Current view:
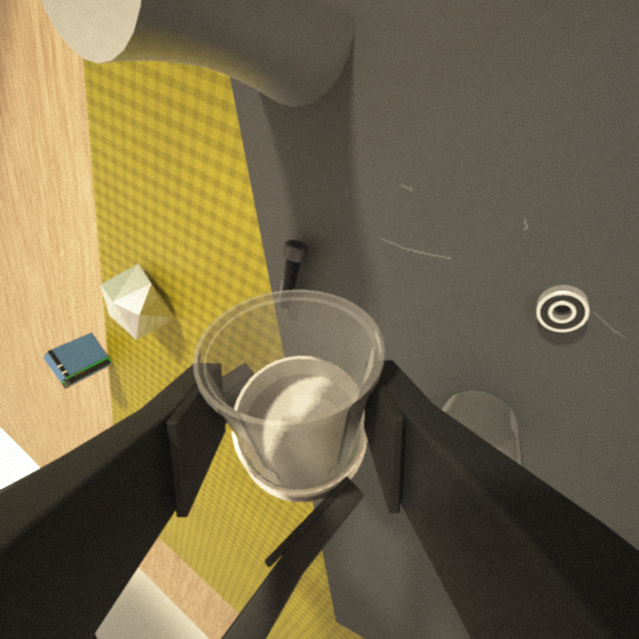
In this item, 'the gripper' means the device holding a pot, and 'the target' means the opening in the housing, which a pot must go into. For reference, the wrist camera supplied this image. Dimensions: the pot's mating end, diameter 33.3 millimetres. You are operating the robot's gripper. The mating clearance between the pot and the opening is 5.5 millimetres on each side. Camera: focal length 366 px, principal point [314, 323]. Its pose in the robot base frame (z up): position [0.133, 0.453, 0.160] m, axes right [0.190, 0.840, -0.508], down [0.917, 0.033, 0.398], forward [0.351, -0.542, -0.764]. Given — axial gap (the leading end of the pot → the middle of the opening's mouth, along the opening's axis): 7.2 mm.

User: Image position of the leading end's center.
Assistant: [300, 436]
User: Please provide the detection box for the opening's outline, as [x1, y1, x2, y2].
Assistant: [235, 359, 364, 489]
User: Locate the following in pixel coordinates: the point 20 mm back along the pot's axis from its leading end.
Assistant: [295, 396]
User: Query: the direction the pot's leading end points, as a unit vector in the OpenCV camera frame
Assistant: [0.04, 0.76, 0.65]
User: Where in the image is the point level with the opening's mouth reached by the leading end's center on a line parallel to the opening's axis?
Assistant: [301, 440]
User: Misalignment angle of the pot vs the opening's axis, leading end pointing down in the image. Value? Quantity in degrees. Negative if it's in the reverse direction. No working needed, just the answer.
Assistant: +21
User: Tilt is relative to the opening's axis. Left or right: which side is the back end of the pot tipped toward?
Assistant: Left
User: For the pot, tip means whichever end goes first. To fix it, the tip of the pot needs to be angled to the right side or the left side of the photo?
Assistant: It needs to be angled to the left side.
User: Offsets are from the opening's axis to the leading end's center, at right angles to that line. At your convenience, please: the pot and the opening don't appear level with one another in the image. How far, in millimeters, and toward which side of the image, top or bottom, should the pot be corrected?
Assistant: Toward the top, 7 mm
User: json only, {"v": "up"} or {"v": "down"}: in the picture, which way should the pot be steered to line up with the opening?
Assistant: {"v": "up"}
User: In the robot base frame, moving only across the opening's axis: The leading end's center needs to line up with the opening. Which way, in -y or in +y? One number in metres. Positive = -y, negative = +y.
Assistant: +0.003
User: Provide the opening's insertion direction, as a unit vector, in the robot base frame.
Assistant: [0.74, -0.45, -0.49]
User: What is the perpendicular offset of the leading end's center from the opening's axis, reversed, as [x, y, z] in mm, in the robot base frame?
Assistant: [-4.8, -2.6, -4.8]
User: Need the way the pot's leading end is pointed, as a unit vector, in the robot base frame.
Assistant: [0.93, -0.29, -0.22]
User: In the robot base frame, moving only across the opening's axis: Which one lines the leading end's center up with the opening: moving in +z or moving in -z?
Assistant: -z
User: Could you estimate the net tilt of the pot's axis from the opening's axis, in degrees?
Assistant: 21
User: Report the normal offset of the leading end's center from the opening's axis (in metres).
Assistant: 0.007
